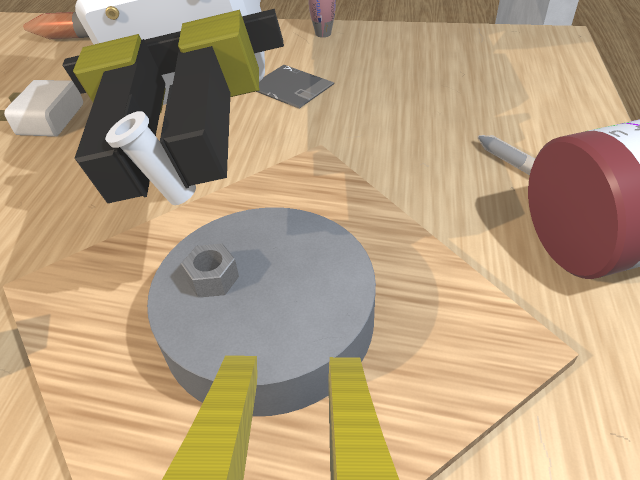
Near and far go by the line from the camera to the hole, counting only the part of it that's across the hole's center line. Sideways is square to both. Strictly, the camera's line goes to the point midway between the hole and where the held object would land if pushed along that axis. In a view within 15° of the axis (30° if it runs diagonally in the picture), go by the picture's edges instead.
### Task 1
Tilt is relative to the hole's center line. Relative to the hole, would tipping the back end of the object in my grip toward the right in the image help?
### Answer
Yes
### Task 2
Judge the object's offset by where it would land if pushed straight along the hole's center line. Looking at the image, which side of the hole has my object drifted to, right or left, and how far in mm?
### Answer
Left, 1.8 mm
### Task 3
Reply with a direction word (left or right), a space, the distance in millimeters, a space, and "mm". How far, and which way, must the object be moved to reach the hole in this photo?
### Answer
right 1.8 mm
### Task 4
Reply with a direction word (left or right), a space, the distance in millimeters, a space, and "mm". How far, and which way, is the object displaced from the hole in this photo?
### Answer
left 1.8 mm
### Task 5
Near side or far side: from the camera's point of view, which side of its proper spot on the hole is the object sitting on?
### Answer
Far side
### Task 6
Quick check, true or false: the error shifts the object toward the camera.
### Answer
False
